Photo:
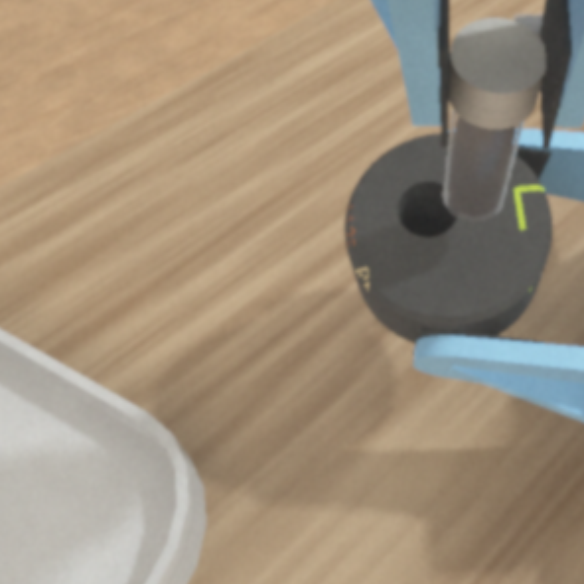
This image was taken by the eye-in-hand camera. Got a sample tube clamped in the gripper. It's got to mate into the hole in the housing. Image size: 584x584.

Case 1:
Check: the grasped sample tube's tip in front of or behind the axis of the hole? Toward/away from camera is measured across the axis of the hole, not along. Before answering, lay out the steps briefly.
Tip at (473, 197), hole at (428, 208)
Gap along the axis ≈ 11.9 mm
Pushed straight in, it lands at (471, 221)
Its miss has a component of 12.1 px toward the viewer
Scale that way ≈ 4.37 px/mm
Offset = 12.1 / 4.37 = 2.8 mm
Answer: in front
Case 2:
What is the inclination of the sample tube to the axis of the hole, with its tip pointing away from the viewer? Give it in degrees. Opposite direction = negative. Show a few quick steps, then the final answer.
If it were straight, the sample tube would be seen about 25° from end-on
It's seen about 29° from end-on
Its tail end leans 29 - 25 = 4° away from the viewer, so its tip points toward the viewer
Answer: -4
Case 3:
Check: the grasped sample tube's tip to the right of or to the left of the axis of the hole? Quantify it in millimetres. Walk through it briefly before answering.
Tip at (473, 197), hole at (428, 208)
Gap along the axis ≈ 11.9 mm
Pushed straight in, it lands at (471, 221)
Its miss has a component of 43.5 px to the right
Scale that way ≈ 4.76 px/mm
Offset = 43.5 / 4.76 = 9.1 mm
Answer: right, 9.1 mm
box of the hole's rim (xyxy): [397, 181, 458, 237]
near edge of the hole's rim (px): (427, 237)
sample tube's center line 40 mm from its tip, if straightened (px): (482, 84)
